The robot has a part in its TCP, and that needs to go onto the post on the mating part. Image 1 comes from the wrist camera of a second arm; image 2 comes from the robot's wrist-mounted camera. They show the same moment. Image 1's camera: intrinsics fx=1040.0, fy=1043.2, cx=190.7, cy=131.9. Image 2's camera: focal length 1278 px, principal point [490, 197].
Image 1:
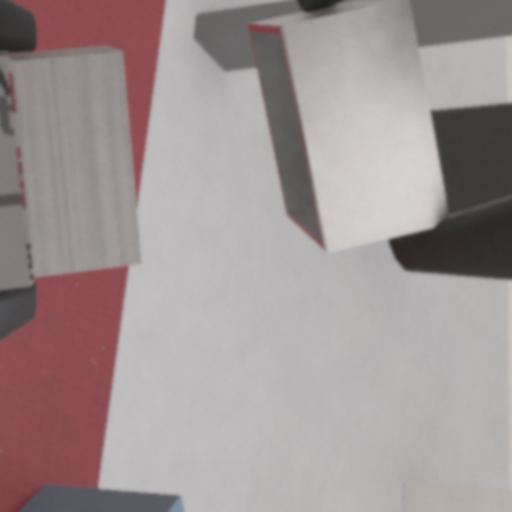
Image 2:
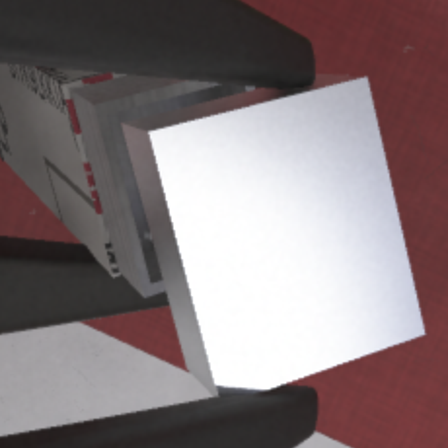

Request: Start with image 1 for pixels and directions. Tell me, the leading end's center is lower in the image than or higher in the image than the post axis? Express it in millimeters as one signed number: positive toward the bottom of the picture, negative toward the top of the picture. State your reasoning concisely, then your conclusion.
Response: Leading end at [284, 131], post at [123, 148]
Gap along the axis ≈ 25.1 mm
Pushed straight on, it lands at [123, 148]
Its miss has a component of 0.0 px toward the top of the picture
Scale that way ≈ 6.63 px/mm
Offset = 0.0 / 6.63 = 0.0 mm
So: 0.0
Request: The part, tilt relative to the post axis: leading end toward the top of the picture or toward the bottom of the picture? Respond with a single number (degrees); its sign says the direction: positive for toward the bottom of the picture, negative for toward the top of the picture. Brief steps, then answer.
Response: Leading end at [284, 131]
10 mm back along its center line: [345, 116]
If it were straight, that would be at [345, 124]
The difference has a component of 7.7 px toward the top of the picture
At about 6.42 px/mm, that's 7.7 / 6.42 = 1.2 mm
Its tail end leans asin(1.2 / 10) = 7° that way, so its leading end points toward the bottom of the picture
So: +7
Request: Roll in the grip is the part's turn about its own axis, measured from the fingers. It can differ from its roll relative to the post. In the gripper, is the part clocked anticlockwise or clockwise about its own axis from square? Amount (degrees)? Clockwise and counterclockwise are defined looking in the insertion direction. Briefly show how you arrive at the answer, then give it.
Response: Across its leading end, its midline runs from [262, 25] to [304, 234]
Square in the fingers, that would run from [258, 28] to [310, 236]
So it's rolled about 15° anticlockwise
So: anticlockwise, 15 degrees
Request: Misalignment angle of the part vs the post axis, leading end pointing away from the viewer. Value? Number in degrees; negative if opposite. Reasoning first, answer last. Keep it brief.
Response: Leading end at [284, 131]
10 mm back along its center line: [345, 116]
If it were straight, that would be at [345, 124]
The difference has a component of 1.4 px toward the viewer
At about 1.98 px/mm, that's 1.4 / 1.98 = 0.7 mm
Its tail end leans asin(0.7 / 10) = 4° that way, so its leading end points away from the viewer
So: +4
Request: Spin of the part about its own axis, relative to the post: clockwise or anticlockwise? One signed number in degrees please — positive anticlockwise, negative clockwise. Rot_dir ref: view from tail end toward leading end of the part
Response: -1
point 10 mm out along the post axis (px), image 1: [188, 141]
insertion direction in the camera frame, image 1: [-0.98, 0.10, -0.16]
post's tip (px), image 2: [197, 181]
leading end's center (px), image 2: [253, 219]
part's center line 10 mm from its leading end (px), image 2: [274, 229]
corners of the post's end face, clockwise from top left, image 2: [93, 104], [249, 64], [290, 249], [144, 298]
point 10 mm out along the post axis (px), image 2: [218, 195]
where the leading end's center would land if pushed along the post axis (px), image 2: [196, 181]
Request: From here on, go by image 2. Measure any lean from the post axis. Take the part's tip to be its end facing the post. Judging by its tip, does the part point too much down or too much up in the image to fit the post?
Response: down
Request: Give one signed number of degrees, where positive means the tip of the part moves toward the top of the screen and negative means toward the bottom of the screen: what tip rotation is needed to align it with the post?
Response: 7
